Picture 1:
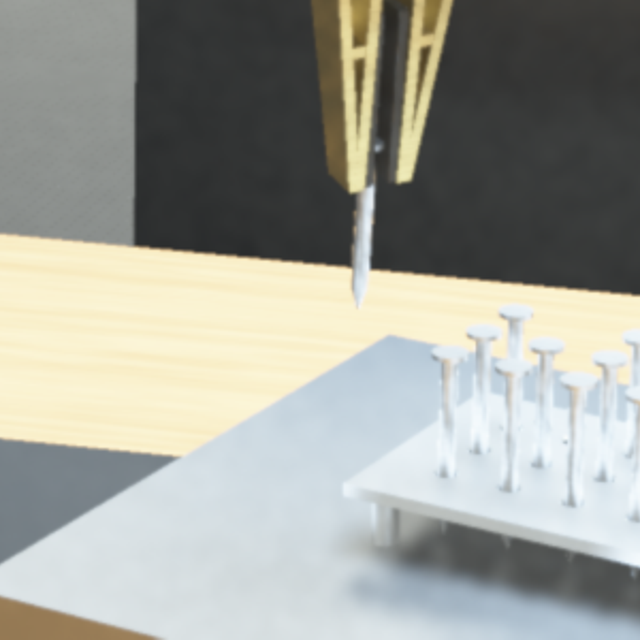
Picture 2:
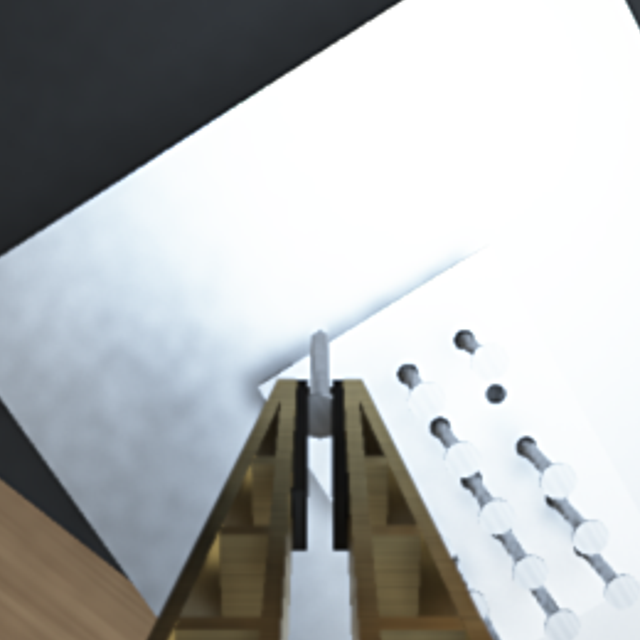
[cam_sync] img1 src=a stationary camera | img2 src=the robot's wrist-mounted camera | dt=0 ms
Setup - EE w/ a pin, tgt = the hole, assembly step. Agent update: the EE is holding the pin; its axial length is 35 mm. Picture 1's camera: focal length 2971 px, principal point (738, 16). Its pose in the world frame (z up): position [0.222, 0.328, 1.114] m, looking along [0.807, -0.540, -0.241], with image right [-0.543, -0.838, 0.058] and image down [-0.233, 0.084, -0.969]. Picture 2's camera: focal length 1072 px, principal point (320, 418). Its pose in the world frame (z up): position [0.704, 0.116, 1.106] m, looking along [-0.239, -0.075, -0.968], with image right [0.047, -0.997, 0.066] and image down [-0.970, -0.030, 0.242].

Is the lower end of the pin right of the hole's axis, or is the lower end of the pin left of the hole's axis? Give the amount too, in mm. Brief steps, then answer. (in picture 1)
Tip at (357, 308), hole at (572, 440)
Gap along the axis ≈ 25.9 mm
Pushed straight in, it lands at (353, 443)
Its miss has a component of 218.1 px left
Scale that way ≈ 5.51 px/mm
Offset = 218.1 / 5.51 = 39.6 mm
Answer: Left, 39.6 mm
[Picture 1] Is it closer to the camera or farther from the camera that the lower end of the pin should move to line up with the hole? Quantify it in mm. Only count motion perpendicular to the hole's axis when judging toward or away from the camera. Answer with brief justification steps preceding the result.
Picture 1: tip at (357, 308), hole at (572, 440)
Picture 2: tip at (320, 330), hole at (495, 393)
Let g be the gap along the axis, d the offset away from picture 1's camera, and s the offset to the right in picture 1
s ≈ -39.6 mm
In picture 1 it looks 21.9 mm out along the axis: 0.93 g + 0.38 d + 0.01 s = 21.9
In picture 2 it looks 12.7 mm across the axis (down is positive): -0.98 d - 0.22 s = 12.7
Solving: g = 25.6 mm, d = -4.1 mm
Answer: Farther, 4.1 mm
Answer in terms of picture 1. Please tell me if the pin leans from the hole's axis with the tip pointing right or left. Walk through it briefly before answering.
Tip at (357, 308)
20 mm back along its center line: (364, 210)
If it were straight, that would be at (360, 201)
The difference has a component of 4.7 px right
At about 5.7 px/mm, that's 4.7 / 5.7 = 0.8 mm
Its rear end leans asin(0.8 / 20) = 2° that way, so its tip points left
Answer: Left
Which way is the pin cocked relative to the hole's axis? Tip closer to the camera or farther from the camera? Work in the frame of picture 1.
Farther
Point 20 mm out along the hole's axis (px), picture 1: (576, 337)
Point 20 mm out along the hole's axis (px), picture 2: (521, 418)
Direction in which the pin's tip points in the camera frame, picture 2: [0.00, -0.42, 0.91]
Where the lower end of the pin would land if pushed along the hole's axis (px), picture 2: (310, 307)
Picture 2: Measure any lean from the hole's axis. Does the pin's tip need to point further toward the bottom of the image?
Yes
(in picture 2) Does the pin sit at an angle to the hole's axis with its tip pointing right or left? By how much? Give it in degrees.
Right, 4°
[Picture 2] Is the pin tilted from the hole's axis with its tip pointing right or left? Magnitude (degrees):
Right, 4°
